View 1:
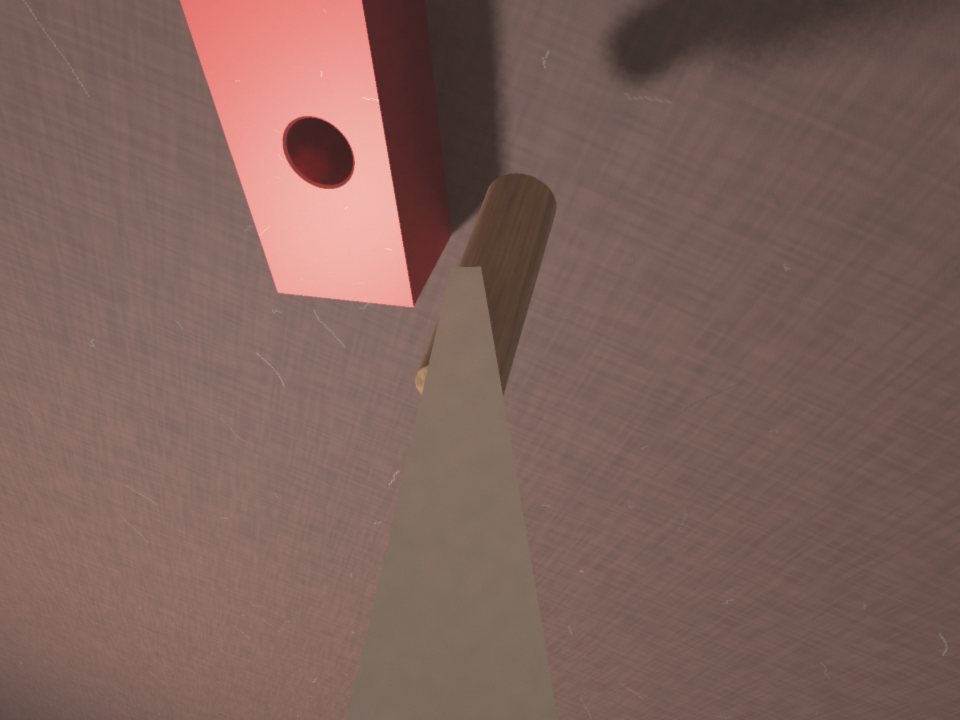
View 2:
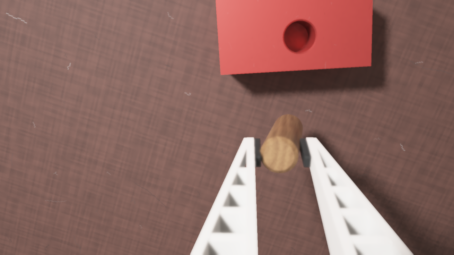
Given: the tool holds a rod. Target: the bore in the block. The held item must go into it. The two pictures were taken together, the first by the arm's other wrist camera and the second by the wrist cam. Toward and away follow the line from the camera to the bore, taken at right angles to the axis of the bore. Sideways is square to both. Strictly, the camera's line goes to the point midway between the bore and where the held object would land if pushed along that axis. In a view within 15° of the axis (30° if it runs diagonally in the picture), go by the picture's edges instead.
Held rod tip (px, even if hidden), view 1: (522, 198)
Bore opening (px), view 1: (318, 153)
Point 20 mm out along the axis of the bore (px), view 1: (272, 202)
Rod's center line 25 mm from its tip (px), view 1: (491, 291)
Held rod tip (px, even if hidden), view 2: (288, 127)
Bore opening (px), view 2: (299, 36)
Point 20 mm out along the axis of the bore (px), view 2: (306, 35)
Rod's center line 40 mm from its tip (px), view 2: (280, 150)
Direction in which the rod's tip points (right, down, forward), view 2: [0.23, -0.21, 0.95]
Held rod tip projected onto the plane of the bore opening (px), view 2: (288, 127)
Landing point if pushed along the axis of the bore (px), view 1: (523, 195)

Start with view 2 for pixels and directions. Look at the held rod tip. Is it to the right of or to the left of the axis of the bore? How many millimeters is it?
Left, 3.8 mm

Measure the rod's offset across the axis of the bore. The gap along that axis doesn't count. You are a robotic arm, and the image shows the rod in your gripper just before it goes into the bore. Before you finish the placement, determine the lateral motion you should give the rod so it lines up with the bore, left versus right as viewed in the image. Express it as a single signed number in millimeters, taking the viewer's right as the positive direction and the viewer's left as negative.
+3.8 mm

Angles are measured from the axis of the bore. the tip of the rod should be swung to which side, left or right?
left

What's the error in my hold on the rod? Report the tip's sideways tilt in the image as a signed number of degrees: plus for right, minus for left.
10.2°

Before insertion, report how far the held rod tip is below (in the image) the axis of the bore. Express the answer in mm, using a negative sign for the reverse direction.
42.9

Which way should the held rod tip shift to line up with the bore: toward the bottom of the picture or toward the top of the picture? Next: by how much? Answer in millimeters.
Up, 42.9 mm

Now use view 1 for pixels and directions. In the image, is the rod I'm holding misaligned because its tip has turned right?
No

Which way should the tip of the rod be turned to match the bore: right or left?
Right

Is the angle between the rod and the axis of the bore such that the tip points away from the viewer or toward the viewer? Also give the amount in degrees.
Toward, 8.8°

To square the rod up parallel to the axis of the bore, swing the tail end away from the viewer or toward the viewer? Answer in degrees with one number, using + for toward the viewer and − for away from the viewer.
8.8
